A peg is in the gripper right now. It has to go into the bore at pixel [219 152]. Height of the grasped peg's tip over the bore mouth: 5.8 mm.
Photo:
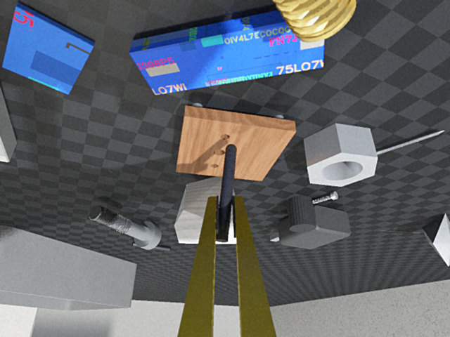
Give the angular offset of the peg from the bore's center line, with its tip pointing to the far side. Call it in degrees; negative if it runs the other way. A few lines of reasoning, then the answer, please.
Tip at [231, 144]
30 mm back along its center line: [225, 208]
If it were straight, that would be at [231, 208]
The difference has a component of 1.0 px to the far side
At about 0.94 px/mm, that's 1.0 / 0.94 = 1.1 mm
Its rear end leans asin(1.1 / 30) = 2° that way, so its tip points to the near side
Answer: -2
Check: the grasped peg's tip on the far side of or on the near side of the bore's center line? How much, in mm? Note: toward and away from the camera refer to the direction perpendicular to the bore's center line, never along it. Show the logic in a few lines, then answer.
Tip at [231, 144], bore at [219, 152]
Gap along the axis ≈ 5.8 mm
Pushed straight in, it lands at [231, 133]
Its miss has a component of 18.7 px to the near side
Scale that way ≈ 1.17 px/mm
Offset = 18.7 / 1.17 = 16.0 mm
Answer: 16.0 mm to the near side
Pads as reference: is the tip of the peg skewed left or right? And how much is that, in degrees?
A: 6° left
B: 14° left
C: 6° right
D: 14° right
C
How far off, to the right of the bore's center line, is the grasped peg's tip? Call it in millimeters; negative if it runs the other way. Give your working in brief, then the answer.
Tip at [231, 144], bore at [219, 152]
Gap along the axis ≈ 5.8 mm
Pushed straight in, it lands at [231, 133]
Its miss has a component of 12.1 px right
Scale that way ≈ 2.11 px/mm
Offset = 12.1 / 2.11 = 5.7 mm
Answer: +5.7
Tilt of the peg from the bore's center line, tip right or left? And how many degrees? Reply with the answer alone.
5° right
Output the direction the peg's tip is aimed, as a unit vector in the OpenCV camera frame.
[0.10, -0.89, 0.45]
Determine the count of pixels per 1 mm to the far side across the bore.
1.1
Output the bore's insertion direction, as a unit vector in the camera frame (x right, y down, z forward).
[0.01, -0.87, 0.49]
